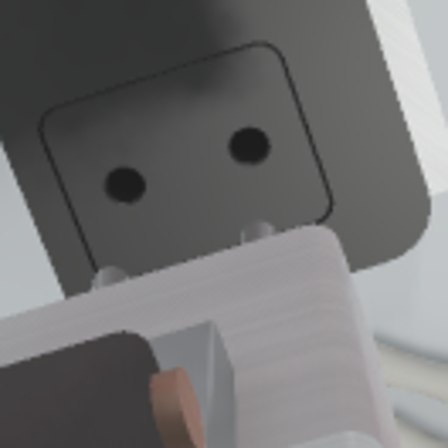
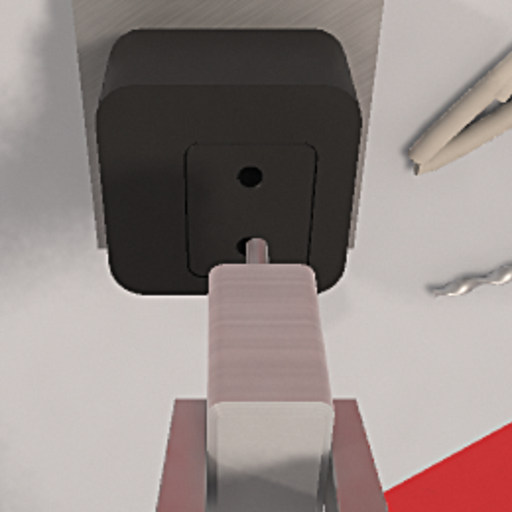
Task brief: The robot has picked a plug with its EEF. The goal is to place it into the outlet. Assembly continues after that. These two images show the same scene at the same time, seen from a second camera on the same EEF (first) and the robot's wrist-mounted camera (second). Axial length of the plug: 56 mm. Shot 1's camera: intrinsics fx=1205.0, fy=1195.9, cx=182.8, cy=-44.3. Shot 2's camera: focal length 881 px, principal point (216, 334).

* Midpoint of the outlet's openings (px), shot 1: (186, 166)
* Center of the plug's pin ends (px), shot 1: (184, 258)
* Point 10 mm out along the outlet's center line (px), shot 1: (185, 196)
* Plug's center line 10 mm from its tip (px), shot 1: (183, 299)
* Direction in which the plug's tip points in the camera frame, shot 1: [0.02, -0.24, 0.97]
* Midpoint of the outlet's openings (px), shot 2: (249, 214)
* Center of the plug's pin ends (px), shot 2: (255, 283)
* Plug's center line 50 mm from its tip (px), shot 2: (265, 465)
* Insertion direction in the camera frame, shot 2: [0.00, -0.65, 0.76]
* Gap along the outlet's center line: 27 mm
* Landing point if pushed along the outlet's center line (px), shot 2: (251, 213)
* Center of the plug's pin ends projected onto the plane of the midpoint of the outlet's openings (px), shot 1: (188, 169)
